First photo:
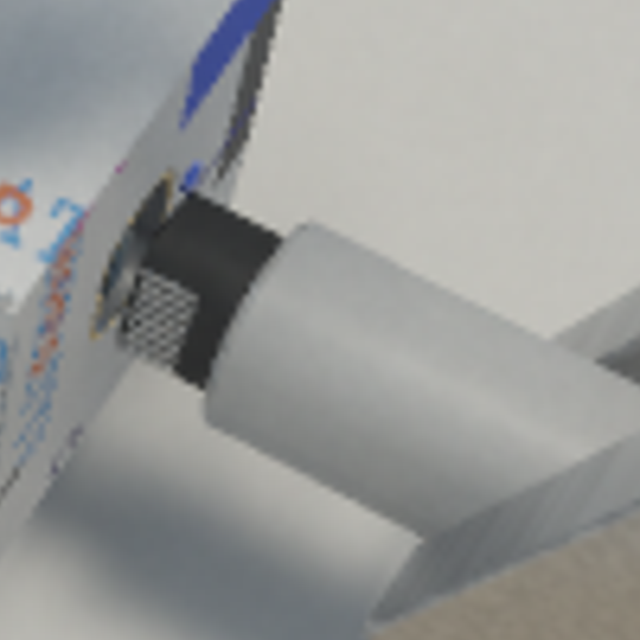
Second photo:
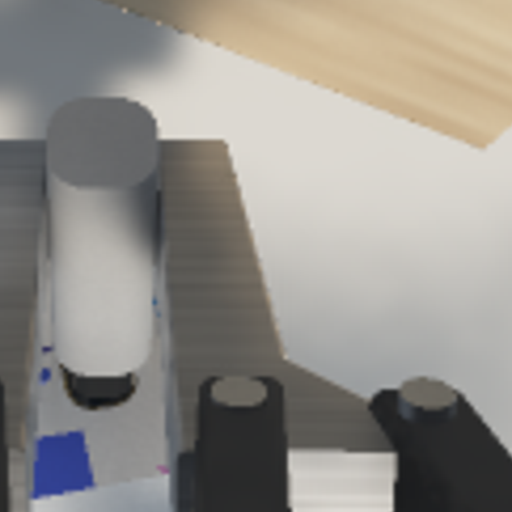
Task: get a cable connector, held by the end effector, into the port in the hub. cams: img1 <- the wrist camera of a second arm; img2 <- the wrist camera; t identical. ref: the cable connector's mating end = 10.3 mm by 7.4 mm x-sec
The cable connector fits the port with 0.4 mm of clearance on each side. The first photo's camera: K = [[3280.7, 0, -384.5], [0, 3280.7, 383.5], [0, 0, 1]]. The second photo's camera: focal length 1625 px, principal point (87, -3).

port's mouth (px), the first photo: (132, 256)
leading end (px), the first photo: (153, 268)
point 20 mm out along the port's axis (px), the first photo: (433, 412)
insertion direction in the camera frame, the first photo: [-0.83, -0.47, 0.30]
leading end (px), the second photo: (101, 363)
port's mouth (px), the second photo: (96, 366)
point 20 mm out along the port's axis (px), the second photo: (96, 272)
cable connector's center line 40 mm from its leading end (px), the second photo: (102, 157)
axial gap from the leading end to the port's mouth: 1.6 mm
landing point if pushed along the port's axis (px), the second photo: (101, 370)
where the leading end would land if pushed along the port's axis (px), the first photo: (129, 255)
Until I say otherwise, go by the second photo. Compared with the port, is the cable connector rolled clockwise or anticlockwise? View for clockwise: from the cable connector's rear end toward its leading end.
clockwise
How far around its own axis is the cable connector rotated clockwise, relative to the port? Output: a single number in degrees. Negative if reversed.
12
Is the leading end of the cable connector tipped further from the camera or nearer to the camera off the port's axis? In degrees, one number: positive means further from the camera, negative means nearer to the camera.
0
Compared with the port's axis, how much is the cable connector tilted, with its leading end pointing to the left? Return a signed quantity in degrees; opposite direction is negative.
0
